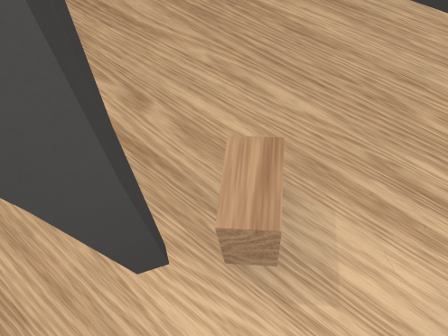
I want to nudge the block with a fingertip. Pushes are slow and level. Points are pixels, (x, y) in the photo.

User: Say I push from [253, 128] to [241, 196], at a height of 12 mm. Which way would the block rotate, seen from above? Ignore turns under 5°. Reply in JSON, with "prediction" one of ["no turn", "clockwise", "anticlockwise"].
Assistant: {"prediction": "anticlockwise"}
